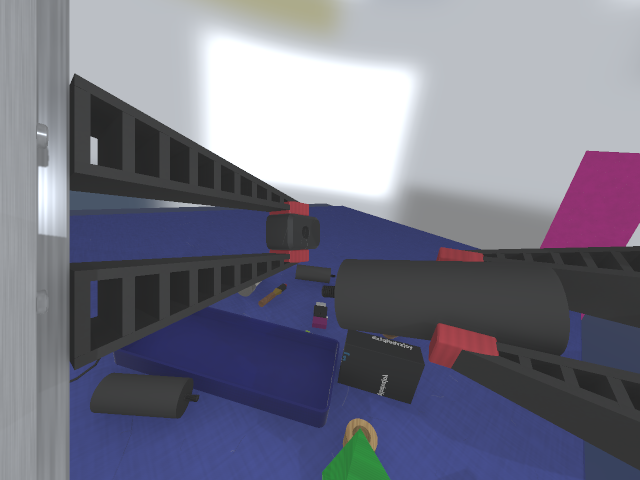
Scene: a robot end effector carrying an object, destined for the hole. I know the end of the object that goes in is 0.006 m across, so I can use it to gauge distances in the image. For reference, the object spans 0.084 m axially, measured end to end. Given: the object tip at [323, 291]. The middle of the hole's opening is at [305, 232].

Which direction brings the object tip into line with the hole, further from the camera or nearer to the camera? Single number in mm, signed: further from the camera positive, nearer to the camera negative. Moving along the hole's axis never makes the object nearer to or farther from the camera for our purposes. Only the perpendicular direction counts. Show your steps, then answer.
Tip at [323, 291], hole at [305, 232]
Gap along the axis ≈ 15.3 mm
Pushed straight in, it lands at [298, 288]
Its miss has a component of 4.9 px nearer to the camera
Scale that way ≈ 1.0 px/mm
Offset = 4.9 / 1.0 = 4.9 mm
So: +4.9
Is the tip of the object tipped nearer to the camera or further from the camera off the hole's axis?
nearer
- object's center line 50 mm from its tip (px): [436, 299]
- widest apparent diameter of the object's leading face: 12 px
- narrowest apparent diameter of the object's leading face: 5 px
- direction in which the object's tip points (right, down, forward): [-0.91, 0.02, 0.42]
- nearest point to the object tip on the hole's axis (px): [330, 231]
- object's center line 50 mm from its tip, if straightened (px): [436, 304]
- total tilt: 4 deg
